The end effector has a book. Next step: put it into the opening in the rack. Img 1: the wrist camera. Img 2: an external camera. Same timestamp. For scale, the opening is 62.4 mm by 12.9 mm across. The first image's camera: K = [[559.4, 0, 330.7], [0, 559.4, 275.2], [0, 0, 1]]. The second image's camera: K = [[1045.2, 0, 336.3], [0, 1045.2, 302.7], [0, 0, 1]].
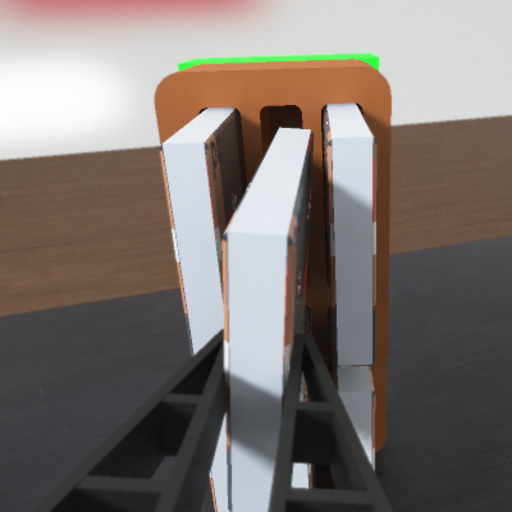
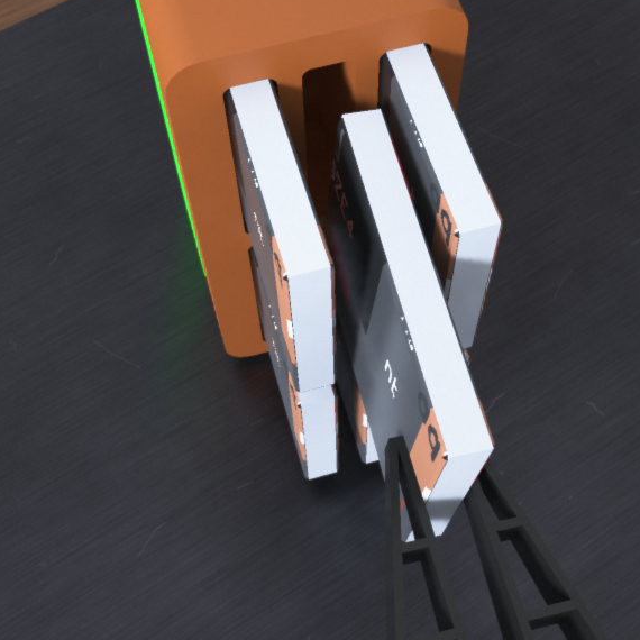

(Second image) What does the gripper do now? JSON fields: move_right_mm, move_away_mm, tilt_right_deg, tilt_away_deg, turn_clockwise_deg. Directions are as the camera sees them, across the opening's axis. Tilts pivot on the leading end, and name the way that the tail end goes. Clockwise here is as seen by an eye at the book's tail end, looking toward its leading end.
{"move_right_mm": -1.0, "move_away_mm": -4.4, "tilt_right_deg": 2, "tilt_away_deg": -1, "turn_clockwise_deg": -5}

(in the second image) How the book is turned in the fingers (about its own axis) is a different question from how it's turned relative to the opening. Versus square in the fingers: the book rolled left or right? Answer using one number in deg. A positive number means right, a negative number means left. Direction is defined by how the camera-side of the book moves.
0
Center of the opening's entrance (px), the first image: [286, 204]
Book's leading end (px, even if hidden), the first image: [291, 227]
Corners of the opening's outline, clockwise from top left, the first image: [259, 106], [301, 104], [310, 289], [273, 291]
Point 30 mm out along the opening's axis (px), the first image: [281, 236]
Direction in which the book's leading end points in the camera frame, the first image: [0.01, -0.43, 0.90]
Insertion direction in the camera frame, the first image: [-0.03, -0.41, 0.91]
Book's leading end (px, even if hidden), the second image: [349, 187]
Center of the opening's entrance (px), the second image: [330, 147]
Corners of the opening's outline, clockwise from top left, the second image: [301, 71], [355, 58], [354, 208], [310, 219]
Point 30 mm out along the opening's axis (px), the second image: [364, 243]
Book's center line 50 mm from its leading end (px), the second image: [401, 361]
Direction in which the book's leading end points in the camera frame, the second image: [-0.24, -0.86, 0.45]
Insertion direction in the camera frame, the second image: [-0.28, -0.84, 0.46]
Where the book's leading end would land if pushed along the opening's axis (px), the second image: [337, 155]
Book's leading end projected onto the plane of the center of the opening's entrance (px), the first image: [292, 216]

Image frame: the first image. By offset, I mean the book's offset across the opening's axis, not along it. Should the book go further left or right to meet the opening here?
left

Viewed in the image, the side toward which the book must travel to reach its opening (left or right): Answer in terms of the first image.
Left
